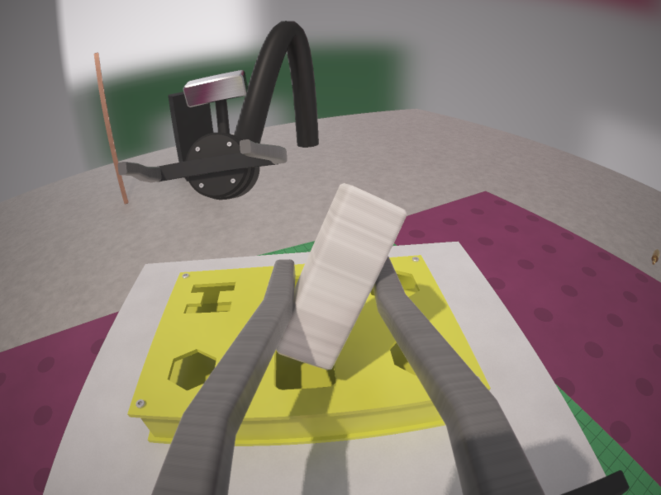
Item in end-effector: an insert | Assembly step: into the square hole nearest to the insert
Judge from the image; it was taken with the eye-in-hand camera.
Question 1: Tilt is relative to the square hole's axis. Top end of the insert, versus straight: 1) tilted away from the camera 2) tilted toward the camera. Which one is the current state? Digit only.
1
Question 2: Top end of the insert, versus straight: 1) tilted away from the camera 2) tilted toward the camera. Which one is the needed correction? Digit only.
2
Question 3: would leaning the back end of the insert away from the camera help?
no
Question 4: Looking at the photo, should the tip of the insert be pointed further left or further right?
It should be pointed further right.
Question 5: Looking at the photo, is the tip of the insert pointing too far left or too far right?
It's pointing too far left.
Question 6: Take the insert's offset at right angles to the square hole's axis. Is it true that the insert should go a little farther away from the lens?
Yes
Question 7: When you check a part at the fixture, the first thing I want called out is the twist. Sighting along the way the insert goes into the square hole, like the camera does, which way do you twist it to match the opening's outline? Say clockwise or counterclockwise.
counterclockwise
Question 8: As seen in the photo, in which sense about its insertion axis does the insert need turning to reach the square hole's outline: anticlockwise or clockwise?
anticlockwise
